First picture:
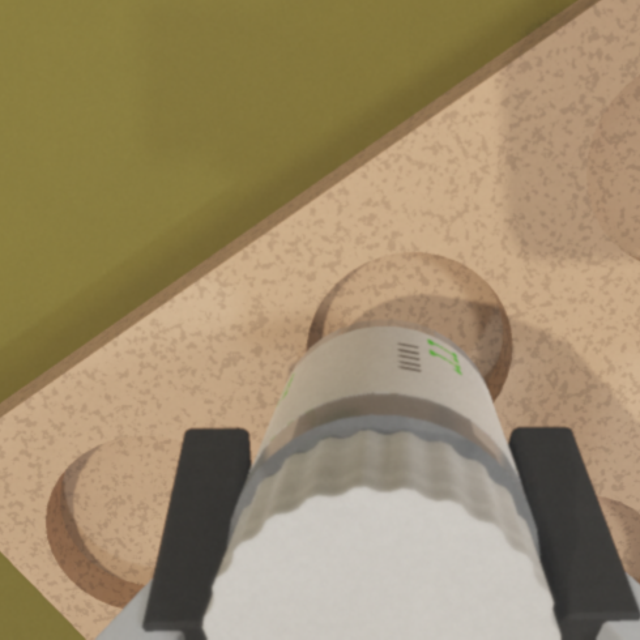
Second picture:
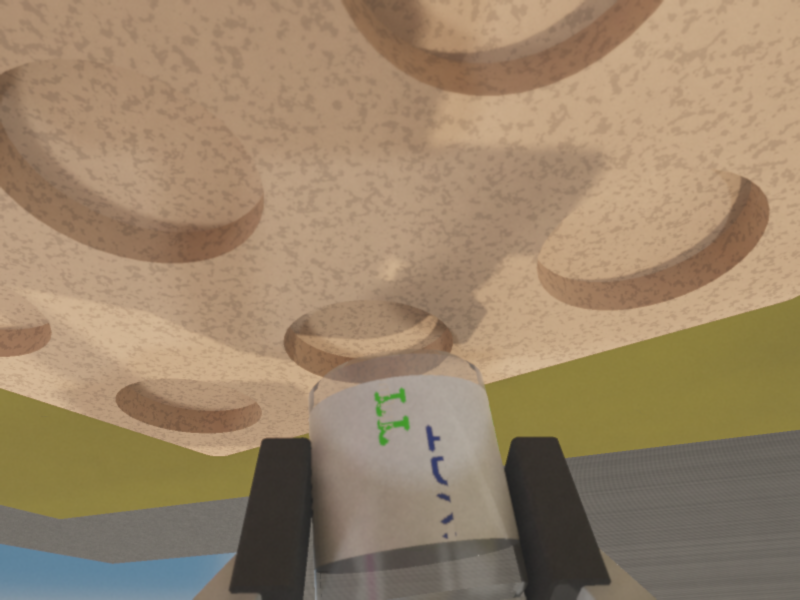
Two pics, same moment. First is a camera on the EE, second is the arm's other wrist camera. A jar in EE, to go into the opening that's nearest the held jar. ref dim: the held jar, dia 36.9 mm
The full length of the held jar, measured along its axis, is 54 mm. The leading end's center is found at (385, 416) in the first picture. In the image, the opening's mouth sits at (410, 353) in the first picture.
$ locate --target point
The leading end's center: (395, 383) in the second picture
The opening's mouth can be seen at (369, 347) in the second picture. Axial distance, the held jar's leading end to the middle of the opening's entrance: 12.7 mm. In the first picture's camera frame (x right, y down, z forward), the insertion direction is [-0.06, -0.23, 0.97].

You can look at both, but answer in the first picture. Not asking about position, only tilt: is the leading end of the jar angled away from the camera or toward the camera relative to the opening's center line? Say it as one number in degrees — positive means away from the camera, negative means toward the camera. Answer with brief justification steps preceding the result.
Leading end at (385, 416)
50 mm back along its center line: (380, 620)
If it were straight, that would be at (428, 638)
The difference has a component of 27.6 px toward the camera
At about 8.05 px/mm, that's 27.6 / 8.05 = 3.4 mm
Its tail end leans asin(3.4 / 50) = 4° that way, so its leading end points away from the camera
Answer: +4
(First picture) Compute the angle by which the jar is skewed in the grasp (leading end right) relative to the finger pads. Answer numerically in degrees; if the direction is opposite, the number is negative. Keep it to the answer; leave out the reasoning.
+6
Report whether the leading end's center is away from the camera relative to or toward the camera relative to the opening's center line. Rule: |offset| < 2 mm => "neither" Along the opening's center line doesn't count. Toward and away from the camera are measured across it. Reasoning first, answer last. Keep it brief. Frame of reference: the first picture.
The first picture: leading end at (385, 416), opening at (410, 353)
The second picture: leading end at (395, 383), opening at (369, 347)
Let g be the gap along the axis, d the offset away from the first picture's camera, and s the offset to the right in the first picture
s ≈ -7.3 mm
In the first picture it looks 9.2 mm out along the axis: 0.39 g + 0.92 d + 0.06 s = 9.2
In the second picture it looks 7.7 mm out along the axis: 0.87 g - 0.47 d + 0.13 s = 7.7
Solving: g = 12.7 mm, d = 5.1 mm
Answer: away
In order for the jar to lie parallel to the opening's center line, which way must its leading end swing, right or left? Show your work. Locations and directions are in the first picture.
Leading end at (385, 416)
50 mm back along its center line: (380, 620)
If it were straight, that would be at (428, 638)
The difference has a component of 41.1 px left
At about 9.55 px/mm, that's 41.1 / 9.55 = 4.3 mm
Its tail end leans asin(4.3 / 50) = 5° that way, so its leading end points right
Answer: left
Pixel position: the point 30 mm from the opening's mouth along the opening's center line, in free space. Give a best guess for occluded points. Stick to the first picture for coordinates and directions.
(435, 428)
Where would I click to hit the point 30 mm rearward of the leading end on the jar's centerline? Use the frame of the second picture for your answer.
(414, 534)
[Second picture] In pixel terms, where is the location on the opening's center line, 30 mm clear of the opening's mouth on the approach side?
(367, 475)
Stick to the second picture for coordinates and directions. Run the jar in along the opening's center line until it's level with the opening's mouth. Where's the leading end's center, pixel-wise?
(394, 332)
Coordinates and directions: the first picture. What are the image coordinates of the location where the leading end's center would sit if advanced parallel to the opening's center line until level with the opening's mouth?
(379, 386)
